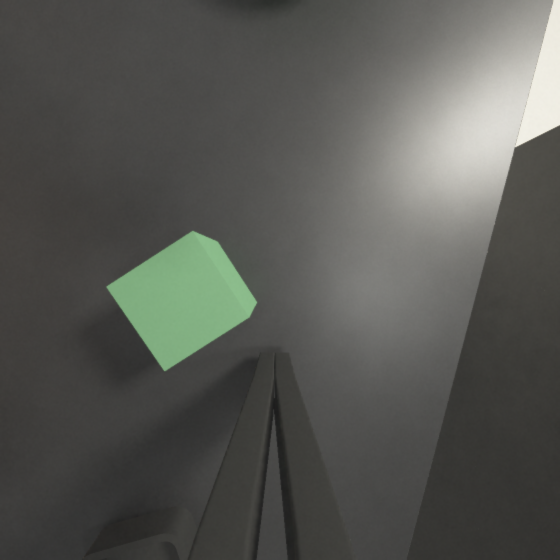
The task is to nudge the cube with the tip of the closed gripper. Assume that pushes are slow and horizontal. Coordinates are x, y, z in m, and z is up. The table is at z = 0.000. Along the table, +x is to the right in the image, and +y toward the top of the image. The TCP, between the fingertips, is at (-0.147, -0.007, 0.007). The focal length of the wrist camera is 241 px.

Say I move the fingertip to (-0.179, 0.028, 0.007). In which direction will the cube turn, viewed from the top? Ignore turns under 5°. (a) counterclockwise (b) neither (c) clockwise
b

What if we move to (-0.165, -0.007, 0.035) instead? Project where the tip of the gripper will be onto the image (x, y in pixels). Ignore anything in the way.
(235, 395)

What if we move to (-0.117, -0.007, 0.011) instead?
(325, 372)
